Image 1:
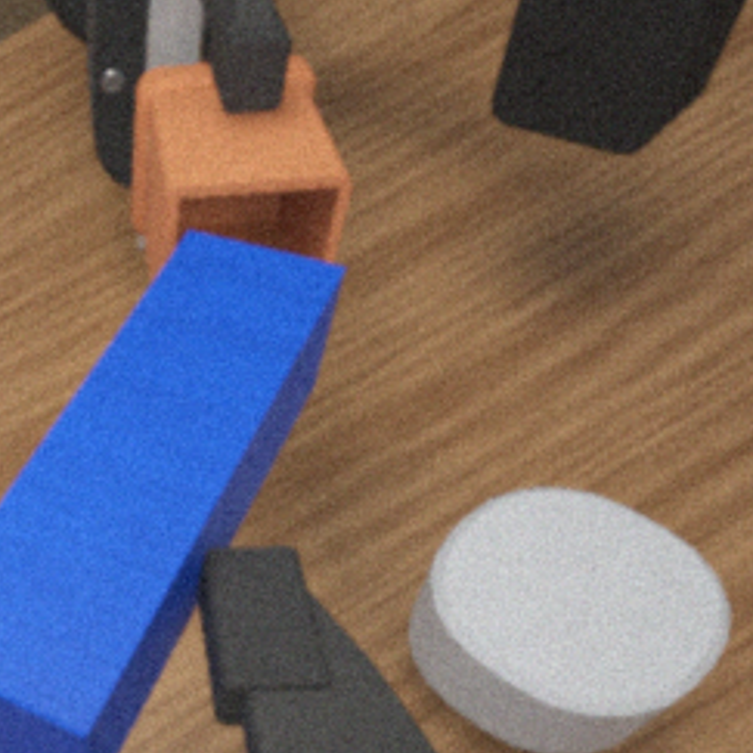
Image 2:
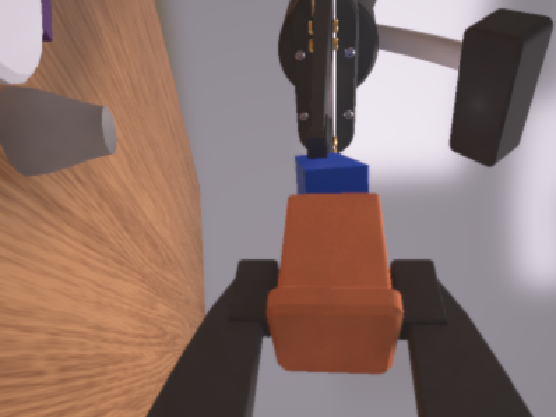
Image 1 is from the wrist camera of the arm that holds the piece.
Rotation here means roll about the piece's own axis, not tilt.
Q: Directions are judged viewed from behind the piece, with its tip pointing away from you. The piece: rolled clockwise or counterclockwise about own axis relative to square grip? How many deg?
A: Counterclockwise, 2 degrees
